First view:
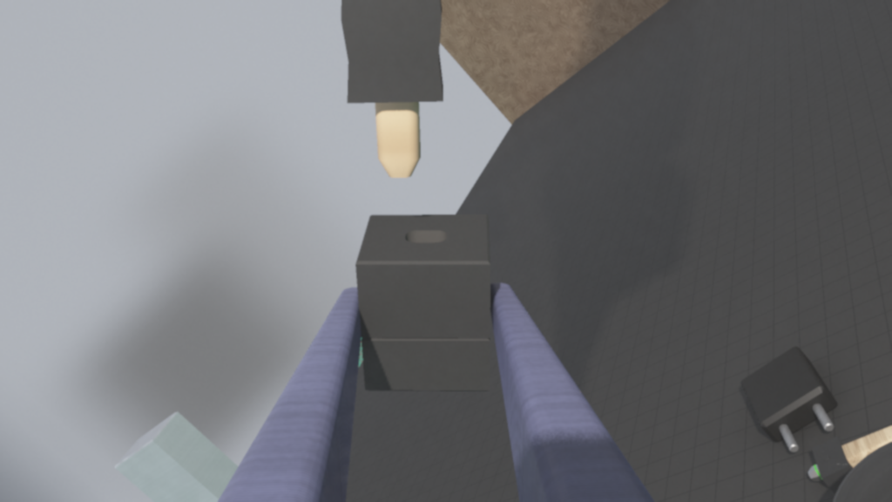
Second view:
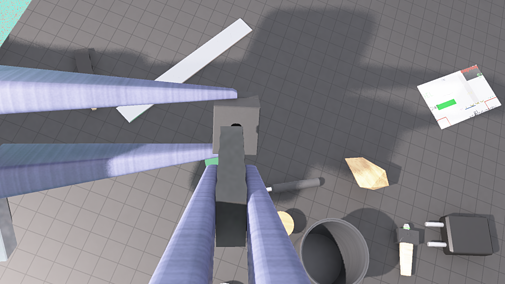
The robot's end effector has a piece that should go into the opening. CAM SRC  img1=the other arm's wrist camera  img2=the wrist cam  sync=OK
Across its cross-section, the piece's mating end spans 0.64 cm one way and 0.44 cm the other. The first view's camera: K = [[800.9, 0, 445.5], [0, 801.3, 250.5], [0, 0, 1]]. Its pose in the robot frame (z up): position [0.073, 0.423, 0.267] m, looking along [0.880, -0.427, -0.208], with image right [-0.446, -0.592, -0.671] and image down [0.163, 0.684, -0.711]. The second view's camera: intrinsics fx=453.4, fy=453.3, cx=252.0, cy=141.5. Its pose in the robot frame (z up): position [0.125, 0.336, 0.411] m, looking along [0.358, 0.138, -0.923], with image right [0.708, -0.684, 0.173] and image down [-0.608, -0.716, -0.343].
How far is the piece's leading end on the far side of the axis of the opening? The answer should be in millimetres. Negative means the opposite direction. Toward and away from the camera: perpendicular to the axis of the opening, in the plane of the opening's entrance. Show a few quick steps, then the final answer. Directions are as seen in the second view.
The second view: tip at [231, 132], opening at [236, 131]
The first view: tip at [400, 175], opening at [426, 236]
Let g be the gap along the axis, d the offset away from the second view's camera, and s the offset to the right in the second view
s ≈ -1.7 mm
In the second view it looks 0.4 mm out along the axis: 0.34 g + 0.94 d + 0.01 s = 0.4
In the first view it looks 9.5 mm out along the axis: 0.91 g - 0.01 d + 0.42 s = 9.5
Solving: g = 11.2 mm, d = -3.6 mm
=> -3.6
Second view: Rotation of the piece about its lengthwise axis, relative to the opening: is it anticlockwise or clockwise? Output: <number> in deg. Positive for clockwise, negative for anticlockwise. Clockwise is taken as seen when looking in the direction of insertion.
-2
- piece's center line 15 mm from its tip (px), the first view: [395, 77]
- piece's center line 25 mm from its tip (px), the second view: [231, 159]
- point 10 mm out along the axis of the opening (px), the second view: [236, 140]
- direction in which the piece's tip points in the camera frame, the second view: [-0.04, -0.36, 0.93]
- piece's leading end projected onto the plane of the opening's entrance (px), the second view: [231, 122]
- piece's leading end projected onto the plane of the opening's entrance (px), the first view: [403, 241]
